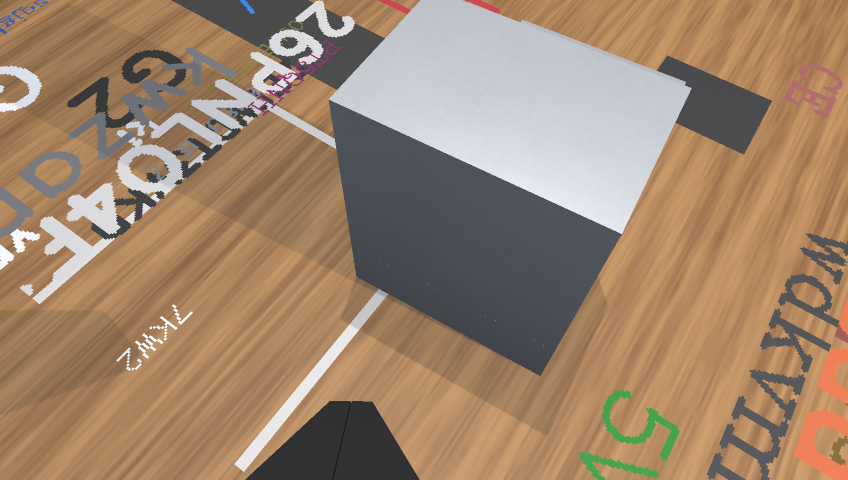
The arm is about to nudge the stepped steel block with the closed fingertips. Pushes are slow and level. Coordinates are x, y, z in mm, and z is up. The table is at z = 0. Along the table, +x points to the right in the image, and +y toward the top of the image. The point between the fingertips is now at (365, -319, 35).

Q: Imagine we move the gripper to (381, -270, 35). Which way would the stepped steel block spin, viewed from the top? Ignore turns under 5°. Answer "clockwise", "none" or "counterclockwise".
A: clockwise
